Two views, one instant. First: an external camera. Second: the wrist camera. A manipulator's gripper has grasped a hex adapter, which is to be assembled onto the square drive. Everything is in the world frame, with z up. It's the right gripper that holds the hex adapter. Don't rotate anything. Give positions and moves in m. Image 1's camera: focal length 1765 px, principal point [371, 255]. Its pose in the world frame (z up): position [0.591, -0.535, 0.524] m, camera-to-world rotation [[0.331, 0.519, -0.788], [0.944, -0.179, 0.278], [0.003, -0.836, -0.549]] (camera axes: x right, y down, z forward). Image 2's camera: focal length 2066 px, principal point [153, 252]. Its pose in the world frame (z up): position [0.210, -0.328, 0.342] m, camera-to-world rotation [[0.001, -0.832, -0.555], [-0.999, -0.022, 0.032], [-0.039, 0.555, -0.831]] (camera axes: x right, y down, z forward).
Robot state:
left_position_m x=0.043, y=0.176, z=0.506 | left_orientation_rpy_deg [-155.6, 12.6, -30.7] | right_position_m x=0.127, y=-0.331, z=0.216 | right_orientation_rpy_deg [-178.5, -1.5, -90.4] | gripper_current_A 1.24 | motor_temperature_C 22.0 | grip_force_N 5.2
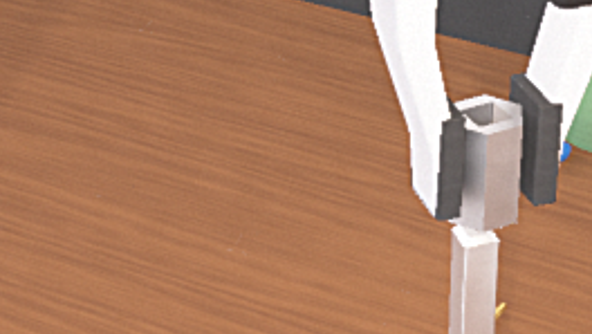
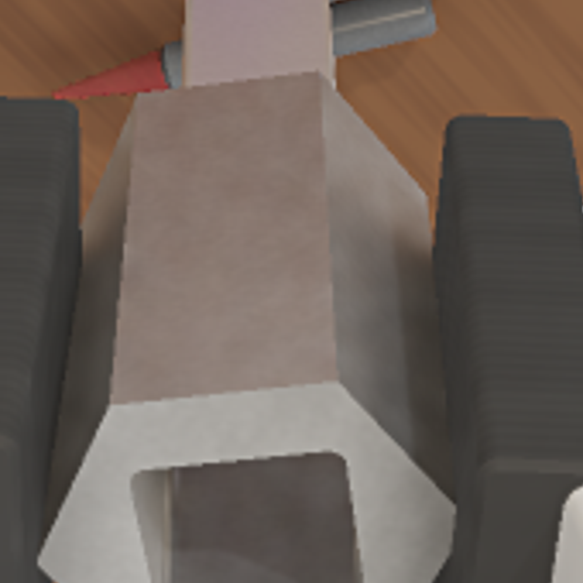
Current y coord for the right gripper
-0.331 m
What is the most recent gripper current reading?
1.24 A
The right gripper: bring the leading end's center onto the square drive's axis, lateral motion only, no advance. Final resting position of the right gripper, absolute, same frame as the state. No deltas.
x=0.124, y=-0.332, z=0.216
